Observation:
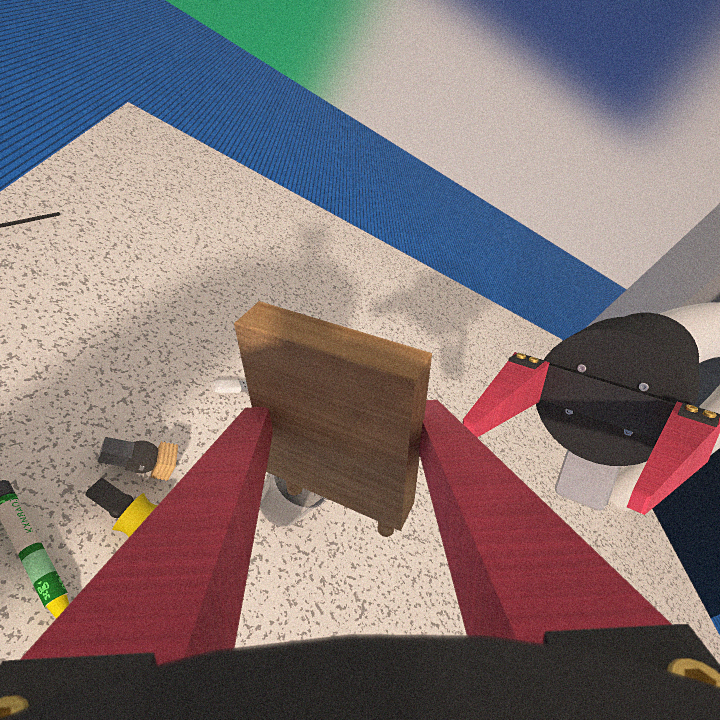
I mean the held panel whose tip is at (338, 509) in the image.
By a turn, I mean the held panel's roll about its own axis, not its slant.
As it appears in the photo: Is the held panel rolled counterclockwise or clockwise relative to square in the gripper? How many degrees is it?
clockwise, 30 degrees

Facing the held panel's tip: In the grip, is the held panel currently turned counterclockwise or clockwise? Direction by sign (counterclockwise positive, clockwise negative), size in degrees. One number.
30

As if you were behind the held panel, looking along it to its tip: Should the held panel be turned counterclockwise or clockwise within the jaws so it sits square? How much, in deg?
counterclockwise, 30 degrees

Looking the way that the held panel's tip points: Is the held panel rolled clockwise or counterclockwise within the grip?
clockwise
